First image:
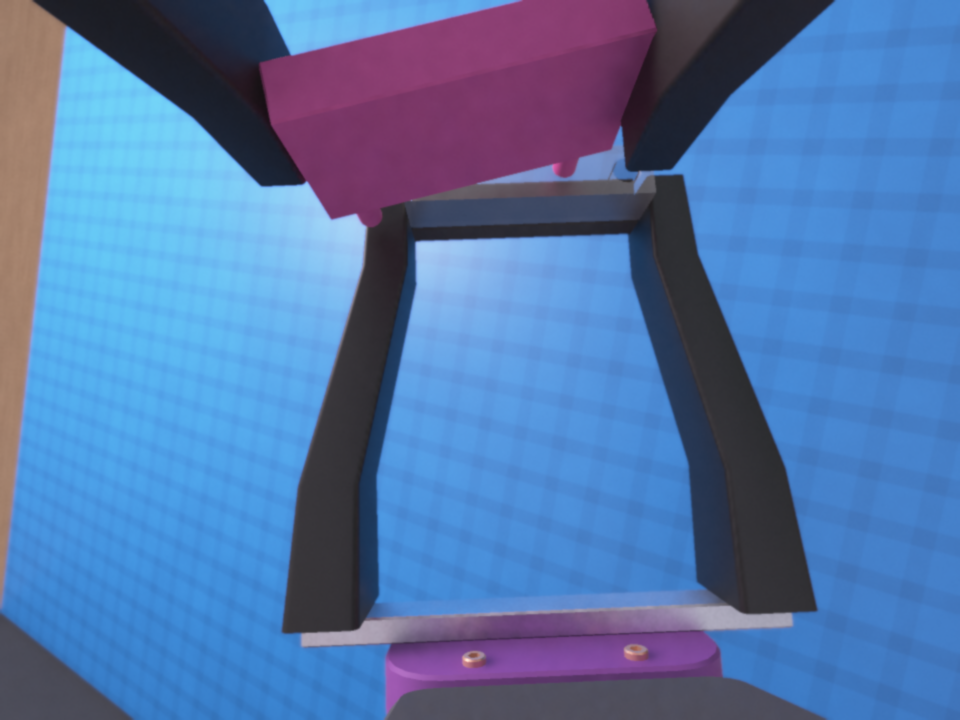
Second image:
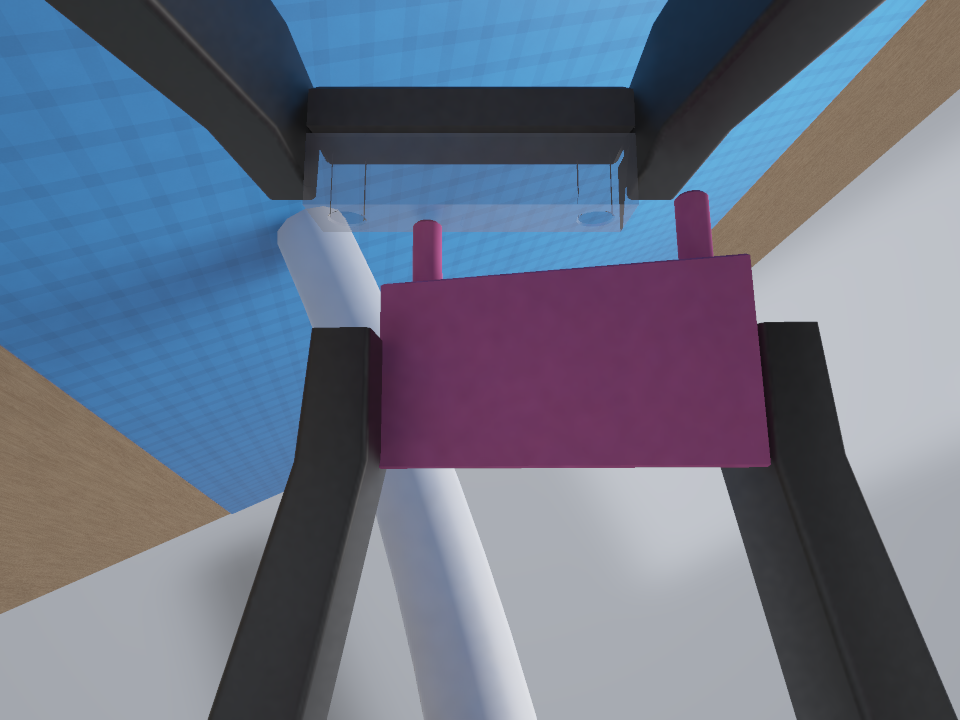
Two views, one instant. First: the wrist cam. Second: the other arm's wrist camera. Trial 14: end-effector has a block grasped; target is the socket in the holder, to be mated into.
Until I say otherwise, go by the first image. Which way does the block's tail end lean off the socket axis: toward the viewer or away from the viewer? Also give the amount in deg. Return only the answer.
1 degree toward

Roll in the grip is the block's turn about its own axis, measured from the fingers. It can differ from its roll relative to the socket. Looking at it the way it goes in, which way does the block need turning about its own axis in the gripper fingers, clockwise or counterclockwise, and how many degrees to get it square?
13° clockwise

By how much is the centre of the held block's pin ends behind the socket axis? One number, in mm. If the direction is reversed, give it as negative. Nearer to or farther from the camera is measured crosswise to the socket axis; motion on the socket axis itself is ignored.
-6.6

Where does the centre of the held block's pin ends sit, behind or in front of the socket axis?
In front

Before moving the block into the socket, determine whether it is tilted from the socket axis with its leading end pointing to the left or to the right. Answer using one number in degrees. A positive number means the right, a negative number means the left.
+1

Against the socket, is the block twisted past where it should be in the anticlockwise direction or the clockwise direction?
anticlockwise

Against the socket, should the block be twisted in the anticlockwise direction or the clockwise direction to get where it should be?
clockwise
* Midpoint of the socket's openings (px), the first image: [528, 172]
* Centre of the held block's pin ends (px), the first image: [468, 192]
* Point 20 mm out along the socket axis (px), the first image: [537, 118]
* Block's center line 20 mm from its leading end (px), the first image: [464, 142]
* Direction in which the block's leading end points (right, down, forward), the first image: [0.01, 0.20, 0.98]
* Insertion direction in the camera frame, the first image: [0.00, 0.21, 0.98]
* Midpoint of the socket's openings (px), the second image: [471, 219]
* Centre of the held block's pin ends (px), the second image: [552, 210]
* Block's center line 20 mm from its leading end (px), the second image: [556, 318]
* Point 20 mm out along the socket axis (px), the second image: [471, 322]
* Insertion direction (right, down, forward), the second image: [0.00, -0.99, 0.15]
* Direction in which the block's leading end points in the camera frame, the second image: [-0.01, -0.99, 0.16]
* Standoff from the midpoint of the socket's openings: 0.6 mm
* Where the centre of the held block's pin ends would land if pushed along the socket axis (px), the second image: [552, 207]
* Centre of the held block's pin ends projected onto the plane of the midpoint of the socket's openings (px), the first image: [468, 194]
